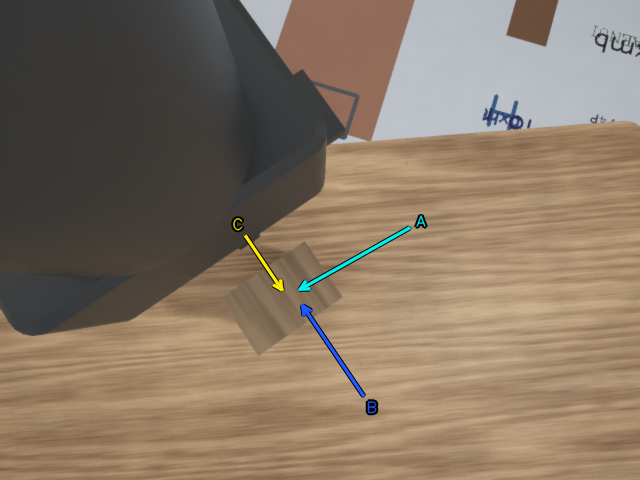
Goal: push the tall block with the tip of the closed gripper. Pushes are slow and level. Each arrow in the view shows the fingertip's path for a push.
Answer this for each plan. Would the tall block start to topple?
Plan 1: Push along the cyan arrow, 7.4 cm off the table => Yes.
